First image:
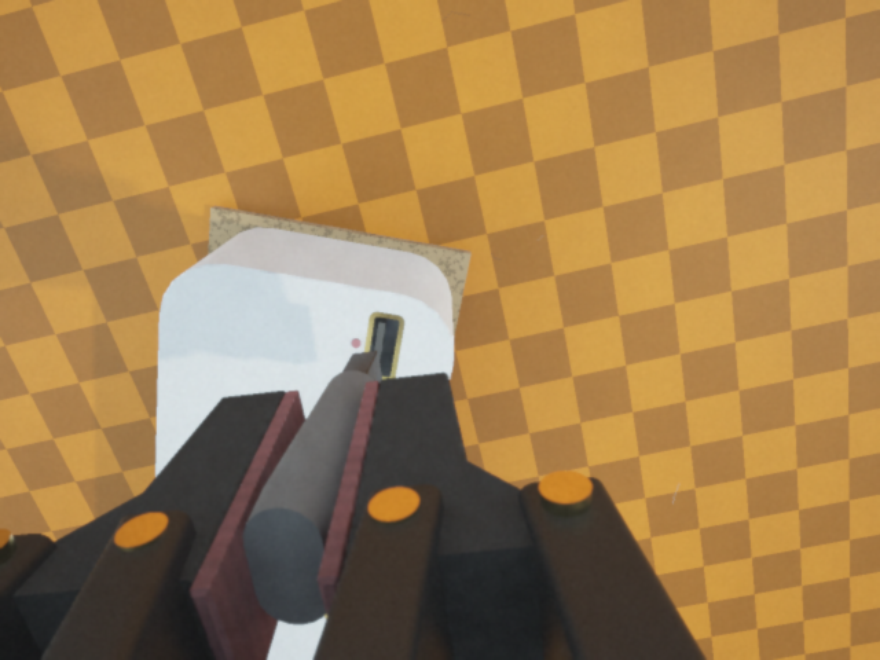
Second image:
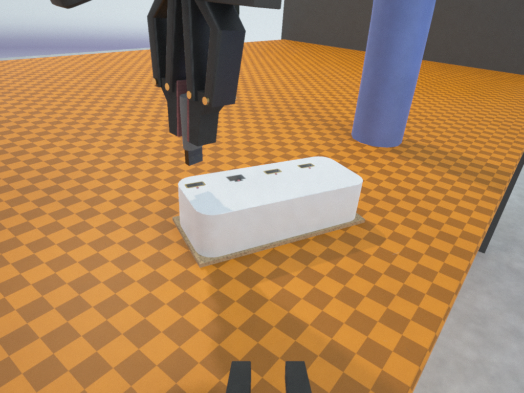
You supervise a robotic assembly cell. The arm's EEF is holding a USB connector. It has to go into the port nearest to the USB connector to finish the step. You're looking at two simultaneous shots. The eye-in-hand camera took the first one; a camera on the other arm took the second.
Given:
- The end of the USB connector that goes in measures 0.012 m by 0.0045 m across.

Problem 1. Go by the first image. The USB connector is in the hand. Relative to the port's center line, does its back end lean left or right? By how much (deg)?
4.3° left
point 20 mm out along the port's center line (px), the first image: (372, 392)
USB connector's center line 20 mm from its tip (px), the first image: (346, 437)
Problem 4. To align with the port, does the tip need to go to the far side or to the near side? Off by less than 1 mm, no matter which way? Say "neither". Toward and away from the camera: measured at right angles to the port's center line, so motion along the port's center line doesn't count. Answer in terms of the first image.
neither
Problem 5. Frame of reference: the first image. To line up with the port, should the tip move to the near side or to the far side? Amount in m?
0.000 m
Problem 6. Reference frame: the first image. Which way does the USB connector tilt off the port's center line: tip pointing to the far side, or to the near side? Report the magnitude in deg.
2.7° to the far side
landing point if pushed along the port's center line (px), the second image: (194, 185)
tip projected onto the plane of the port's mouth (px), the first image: (379, 344)
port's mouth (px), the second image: (195, 184)
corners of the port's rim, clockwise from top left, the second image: (185, 184), (202, 181), (204, 184), (187, 187)
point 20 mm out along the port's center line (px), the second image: (194, 159)
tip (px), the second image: (194, 162)
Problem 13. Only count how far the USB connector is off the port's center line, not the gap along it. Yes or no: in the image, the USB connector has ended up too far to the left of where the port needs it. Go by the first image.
Yes
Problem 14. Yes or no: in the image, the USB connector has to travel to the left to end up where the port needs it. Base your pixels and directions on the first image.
No
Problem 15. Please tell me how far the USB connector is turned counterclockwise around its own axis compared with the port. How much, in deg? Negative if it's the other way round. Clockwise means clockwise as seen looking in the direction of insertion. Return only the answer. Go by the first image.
17.6
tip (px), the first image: (370, 384)
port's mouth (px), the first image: (382, 347)
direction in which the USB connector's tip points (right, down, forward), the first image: [0.06, -0.29, 0.95]
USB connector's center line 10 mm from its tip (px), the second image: (193, 149)
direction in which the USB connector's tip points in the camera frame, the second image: [-0.05, 0.83, 0.56]
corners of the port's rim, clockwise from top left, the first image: (374, 316), (400, 320), (390, 377), (365, 373)
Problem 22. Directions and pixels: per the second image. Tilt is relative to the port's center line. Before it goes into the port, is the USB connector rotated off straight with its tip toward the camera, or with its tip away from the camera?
It's rotated with its tip away from the camera.
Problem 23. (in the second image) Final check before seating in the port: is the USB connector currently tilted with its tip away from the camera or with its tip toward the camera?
It is tilted with its tip 4.9° away from the camera.
